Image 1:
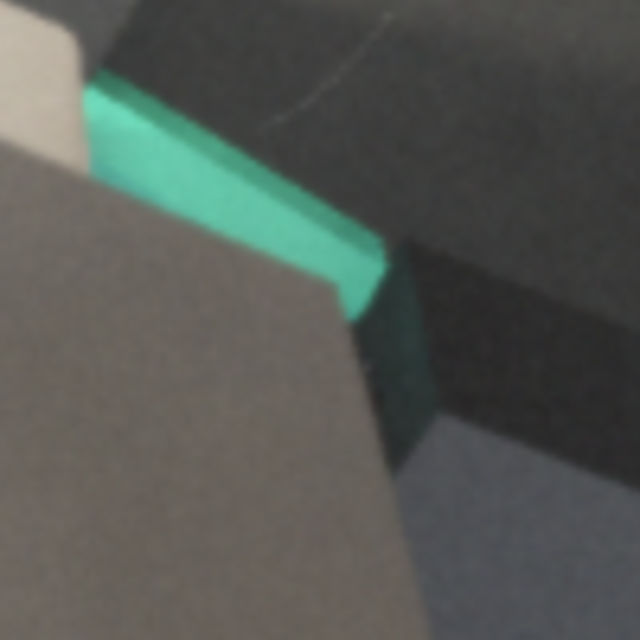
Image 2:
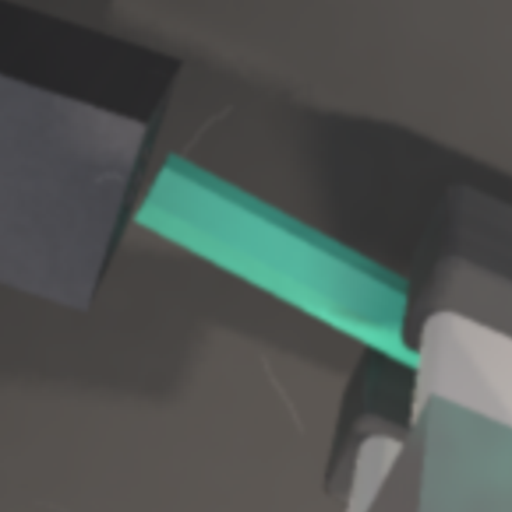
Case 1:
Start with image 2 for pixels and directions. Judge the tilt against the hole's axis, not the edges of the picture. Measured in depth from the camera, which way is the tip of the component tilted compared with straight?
Toward the camera

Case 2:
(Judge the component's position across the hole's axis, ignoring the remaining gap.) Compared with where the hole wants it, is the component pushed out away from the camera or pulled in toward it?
Pushed out

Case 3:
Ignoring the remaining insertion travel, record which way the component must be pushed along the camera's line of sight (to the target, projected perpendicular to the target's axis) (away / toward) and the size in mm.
Toward, 10 mm

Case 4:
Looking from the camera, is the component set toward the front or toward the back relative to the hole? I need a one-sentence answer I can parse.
It is set toward the back.

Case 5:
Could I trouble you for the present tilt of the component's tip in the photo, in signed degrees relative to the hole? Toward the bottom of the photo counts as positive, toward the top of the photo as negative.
-9°

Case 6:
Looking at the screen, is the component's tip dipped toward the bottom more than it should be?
No
